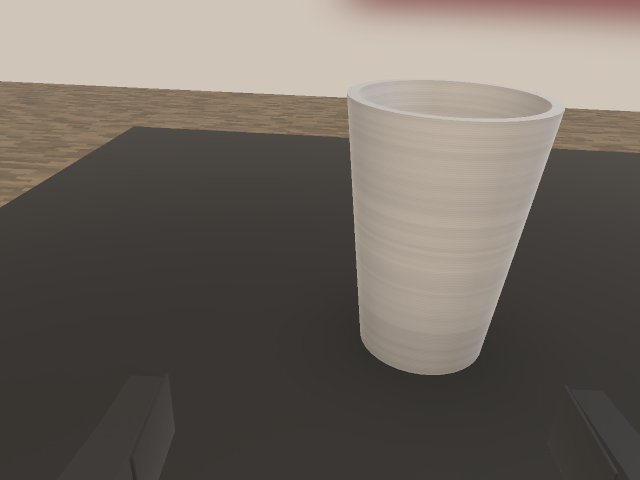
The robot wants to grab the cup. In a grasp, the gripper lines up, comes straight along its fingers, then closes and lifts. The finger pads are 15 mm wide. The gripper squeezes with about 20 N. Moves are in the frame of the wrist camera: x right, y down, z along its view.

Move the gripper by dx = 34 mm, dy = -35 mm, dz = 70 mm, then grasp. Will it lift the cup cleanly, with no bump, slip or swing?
Yes

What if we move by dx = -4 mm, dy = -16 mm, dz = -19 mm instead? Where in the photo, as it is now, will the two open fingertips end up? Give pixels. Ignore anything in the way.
(118, 342) and (582, 357)
